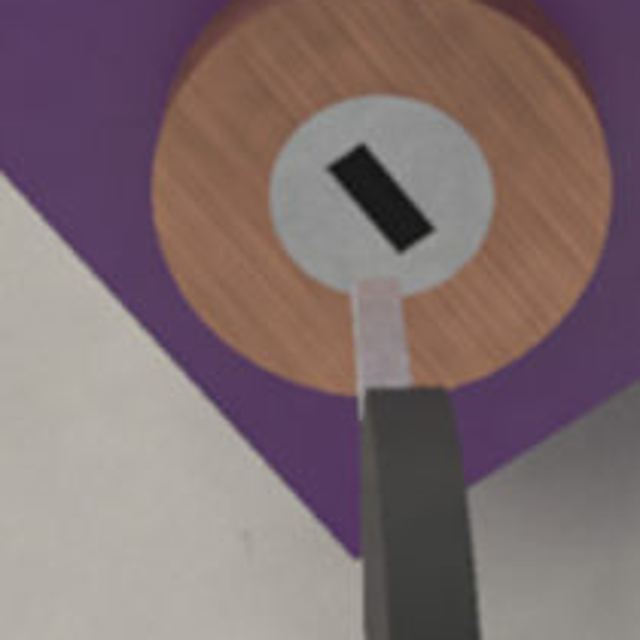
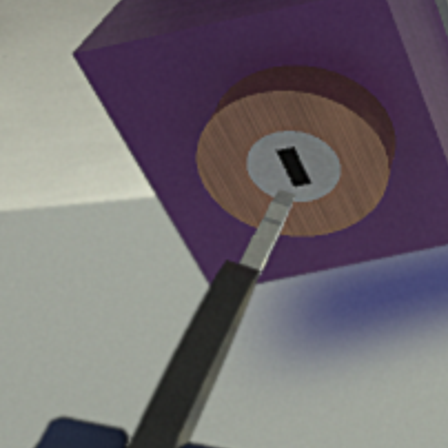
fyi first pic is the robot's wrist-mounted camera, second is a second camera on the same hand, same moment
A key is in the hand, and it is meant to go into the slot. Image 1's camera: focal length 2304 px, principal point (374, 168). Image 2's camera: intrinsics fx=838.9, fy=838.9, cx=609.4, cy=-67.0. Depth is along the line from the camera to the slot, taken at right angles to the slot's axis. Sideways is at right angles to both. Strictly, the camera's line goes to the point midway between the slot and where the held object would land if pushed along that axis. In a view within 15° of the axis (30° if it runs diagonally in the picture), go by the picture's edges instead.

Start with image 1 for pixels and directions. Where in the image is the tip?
(373, 298)

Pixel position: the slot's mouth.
(381, 198)

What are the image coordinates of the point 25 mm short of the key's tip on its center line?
(405, 615)

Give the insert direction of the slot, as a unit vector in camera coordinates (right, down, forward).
[0.01, -0.42, 0.91]

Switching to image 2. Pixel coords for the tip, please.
(285, 197)

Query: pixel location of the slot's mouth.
(294, 167)

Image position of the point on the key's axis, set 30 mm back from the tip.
(184, 400)

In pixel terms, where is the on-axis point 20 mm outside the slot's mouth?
(247, 286)

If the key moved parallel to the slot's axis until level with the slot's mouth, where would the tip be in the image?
(301, 156)

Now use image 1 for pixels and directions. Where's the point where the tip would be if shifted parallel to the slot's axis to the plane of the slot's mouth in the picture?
(375, 232)

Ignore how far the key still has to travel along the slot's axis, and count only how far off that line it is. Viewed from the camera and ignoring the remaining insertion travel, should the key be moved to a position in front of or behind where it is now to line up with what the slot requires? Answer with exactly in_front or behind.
in_front

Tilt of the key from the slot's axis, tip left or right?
Left

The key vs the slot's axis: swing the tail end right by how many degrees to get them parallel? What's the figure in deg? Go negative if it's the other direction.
-3.9

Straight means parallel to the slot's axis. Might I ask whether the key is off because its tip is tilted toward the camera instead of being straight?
Yes

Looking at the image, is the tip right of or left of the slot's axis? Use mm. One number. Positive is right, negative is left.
0

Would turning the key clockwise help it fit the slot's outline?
No.

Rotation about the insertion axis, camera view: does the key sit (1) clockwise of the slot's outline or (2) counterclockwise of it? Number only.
1

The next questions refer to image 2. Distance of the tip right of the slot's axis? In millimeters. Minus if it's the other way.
0
